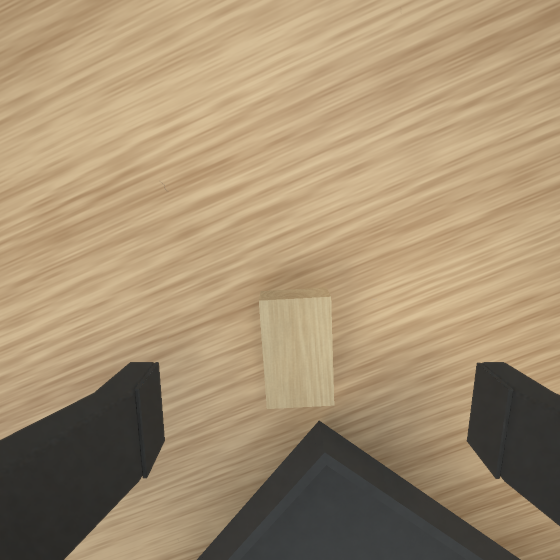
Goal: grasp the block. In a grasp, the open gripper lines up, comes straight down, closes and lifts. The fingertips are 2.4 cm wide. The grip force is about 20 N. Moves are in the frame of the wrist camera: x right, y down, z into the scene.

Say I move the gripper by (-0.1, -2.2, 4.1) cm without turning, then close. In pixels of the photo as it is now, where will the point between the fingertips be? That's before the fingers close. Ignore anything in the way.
(304, 310)

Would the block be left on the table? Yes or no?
No
